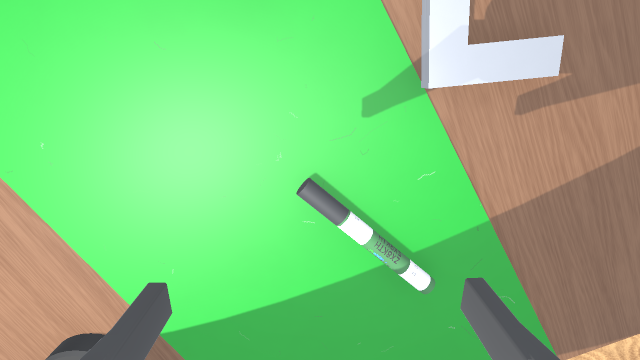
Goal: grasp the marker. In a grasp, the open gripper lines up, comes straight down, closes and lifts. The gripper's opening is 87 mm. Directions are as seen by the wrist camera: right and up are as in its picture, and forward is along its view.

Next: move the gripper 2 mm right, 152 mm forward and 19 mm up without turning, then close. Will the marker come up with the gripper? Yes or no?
Yes
